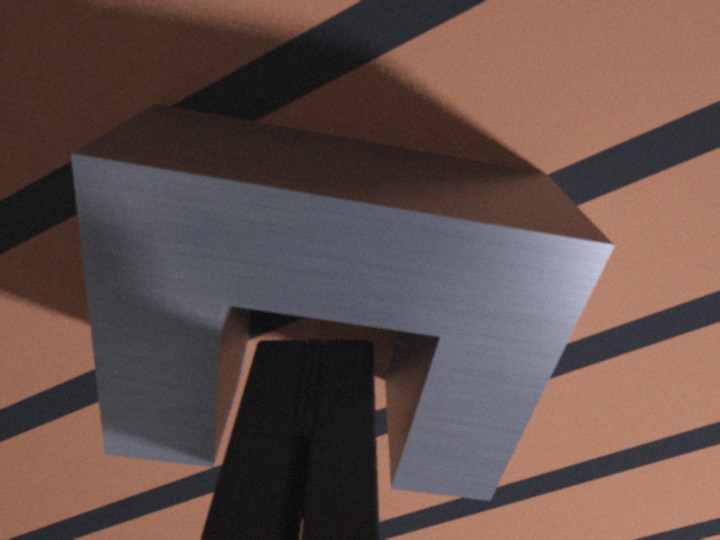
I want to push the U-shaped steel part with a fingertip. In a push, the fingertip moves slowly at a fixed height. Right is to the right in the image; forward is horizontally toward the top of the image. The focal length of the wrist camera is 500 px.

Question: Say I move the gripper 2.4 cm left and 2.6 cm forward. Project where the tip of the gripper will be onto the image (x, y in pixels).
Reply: (187, 281)

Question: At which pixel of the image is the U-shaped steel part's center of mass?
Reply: (333, 292)

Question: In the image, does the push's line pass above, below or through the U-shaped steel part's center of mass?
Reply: Below it

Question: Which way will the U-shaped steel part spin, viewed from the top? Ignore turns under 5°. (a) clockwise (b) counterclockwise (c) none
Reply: a
